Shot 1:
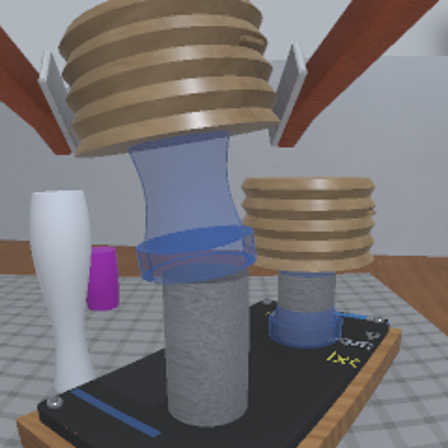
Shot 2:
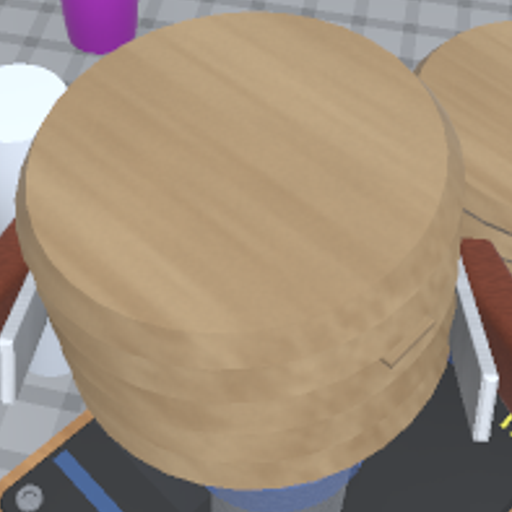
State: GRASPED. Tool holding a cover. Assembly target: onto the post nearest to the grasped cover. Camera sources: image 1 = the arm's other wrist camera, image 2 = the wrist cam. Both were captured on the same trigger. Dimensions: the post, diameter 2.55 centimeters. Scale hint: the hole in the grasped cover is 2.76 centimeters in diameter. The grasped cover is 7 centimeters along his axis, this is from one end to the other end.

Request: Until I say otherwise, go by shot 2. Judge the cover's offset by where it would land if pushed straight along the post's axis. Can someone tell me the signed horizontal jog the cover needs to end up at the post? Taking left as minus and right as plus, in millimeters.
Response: +2 mm
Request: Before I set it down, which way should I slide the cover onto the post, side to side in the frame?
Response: Right
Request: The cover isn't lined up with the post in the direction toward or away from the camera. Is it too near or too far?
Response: Too near
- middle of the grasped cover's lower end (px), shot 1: [198, 266]
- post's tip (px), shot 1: [205, 272]
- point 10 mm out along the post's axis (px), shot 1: [204, 238]
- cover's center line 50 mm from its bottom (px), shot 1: [170, 91]
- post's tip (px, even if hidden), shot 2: [286, 417]
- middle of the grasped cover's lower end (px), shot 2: [275, 419]
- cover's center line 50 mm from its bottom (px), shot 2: [247, 245]
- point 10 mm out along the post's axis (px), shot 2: [289, 388]
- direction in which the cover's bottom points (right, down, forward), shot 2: [0.11, 0.70, 0.71]
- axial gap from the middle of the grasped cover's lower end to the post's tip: 2 mm
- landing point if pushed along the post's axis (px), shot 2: [274, 425]
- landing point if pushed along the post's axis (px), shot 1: [199, 274]
